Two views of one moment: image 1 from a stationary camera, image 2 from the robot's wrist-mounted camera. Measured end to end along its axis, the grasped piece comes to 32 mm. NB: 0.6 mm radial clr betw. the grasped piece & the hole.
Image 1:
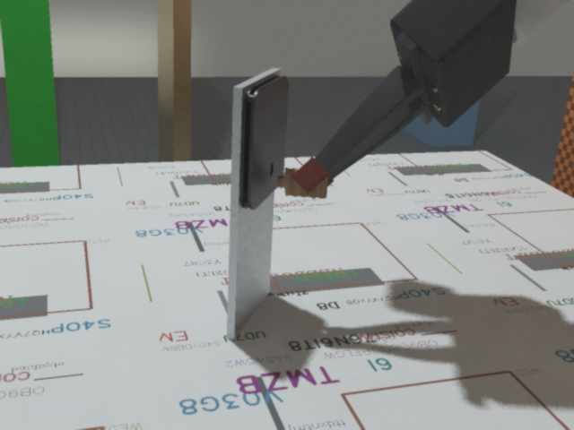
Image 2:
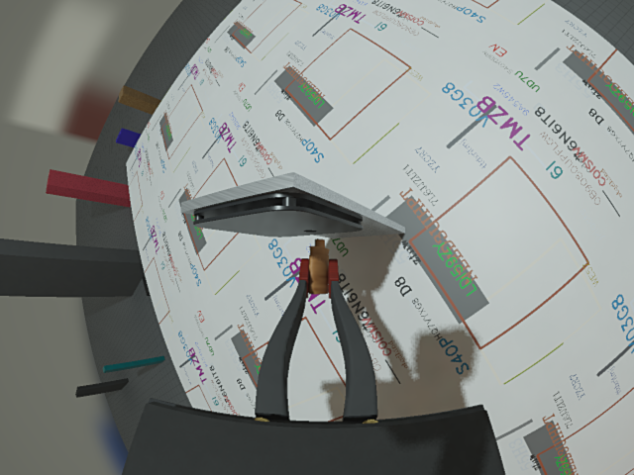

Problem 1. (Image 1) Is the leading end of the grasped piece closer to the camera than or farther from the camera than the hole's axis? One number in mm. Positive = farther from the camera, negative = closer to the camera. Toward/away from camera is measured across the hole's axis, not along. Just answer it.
+4

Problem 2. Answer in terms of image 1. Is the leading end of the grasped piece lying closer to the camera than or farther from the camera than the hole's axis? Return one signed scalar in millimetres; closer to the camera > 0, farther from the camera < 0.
-4

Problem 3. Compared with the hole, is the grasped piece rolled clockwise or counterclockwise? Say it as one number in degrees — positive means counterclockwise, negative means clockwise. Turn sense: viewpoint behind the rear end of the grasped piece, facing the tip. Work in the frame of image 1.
0

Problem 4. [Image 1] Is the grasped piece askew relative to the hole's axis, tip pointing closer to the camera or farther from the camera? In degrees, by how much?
1° farther

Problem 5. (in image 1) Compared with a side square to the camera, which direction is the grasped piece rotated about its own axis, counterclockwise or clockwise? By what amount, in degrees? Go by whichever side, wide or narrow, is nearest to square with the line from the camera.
Unclear from this view: somewhere between 9° counterclockwise and 47° counterclockwise. I'd look again from closer, or from another side.

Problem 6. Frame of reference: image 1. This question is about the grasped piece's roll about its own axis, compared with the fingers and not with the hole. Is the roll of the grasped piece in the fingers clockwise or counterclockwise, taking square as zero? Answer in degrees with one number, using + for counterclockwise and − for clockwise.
+31

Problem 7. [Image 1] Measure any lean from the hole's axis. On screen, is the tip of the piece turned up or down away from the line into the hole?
down

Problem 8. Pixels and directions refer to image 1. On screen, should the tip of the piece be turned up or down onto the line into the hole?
up
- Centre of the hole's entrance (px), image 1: (271, 169)
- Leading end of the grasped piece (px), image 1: (278, 181)
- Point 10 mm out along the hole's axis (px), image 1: (286, 171)
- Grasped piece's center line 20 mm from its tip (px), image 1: (308, 183)
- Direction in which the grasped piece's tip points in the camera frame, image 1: [-0.96, -0.08, 0.27]
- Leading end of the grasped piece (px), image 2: (319, 239)
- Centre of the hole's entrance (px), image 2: (310, 231)
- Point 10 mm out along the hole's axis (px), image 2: (310, 248)
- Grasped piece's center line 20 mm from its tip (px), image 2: (319, 273)
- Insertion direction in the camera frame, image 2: [-0.01, -0.99, 0.10]
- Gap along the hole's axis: 4 mm
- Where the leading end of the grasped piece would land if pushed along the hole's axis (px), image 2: (319, 232)
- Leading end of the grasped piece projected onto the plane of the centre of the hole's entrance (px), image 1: (271, 180)
